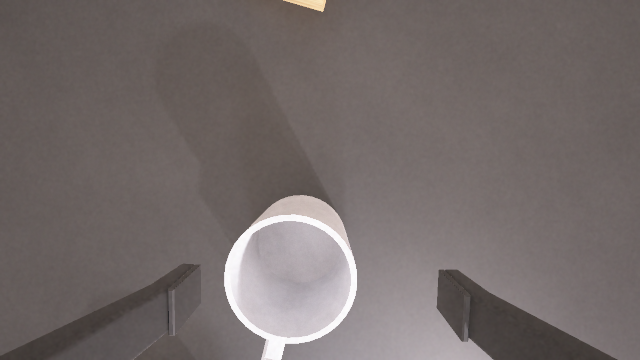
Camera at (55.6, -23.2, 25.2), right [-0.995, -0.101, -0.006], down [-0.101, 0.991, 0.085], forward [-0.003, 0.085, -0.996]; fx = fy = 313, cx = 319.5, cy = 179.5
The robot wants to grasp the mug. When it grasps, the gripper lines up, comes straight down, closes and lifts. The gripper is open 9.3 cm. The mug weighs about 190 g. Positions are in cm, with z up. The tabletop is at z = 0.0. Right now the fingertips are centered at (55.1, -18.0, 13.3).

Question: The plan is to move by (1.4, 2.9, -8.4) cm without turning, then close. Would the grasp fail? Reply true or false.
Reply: false
